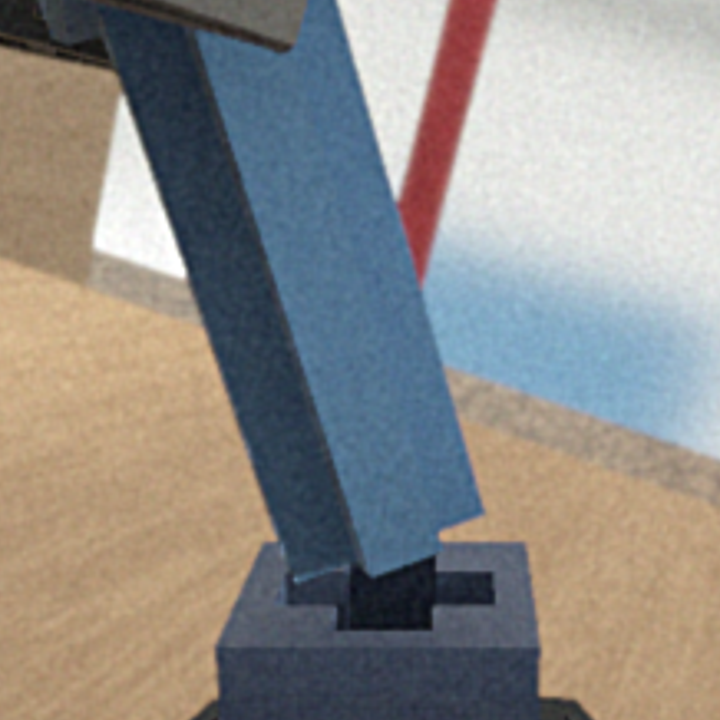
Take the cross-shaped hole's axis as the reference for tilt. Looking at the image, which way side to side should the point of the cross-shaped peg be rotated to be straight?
Left
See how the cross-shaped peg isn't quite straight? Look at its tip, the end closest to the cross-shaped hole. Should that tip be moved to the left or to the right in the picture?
Left
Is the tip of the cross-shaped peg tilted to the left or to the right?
The tip is tilted to the right.
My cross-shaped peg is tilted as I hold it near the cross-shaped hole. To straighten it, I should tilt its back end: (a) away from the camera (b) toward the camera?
b
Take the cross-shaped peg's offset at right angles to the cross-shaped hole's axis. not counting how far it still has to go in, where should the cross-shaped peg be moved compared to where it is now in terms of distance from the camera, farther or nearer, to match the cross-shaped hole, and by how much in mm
farther, 4.0 mm
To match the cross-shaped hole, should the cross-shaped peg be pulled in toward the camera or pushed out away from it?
Pushed out
